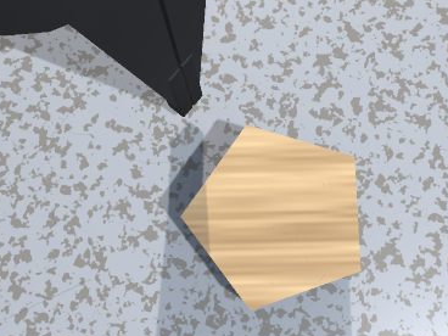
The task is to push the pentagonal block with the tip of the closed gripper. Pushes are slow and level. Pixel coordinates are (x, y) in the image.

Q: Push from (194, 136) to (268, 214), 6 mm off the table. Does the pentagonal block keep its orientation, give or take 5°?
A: Yes
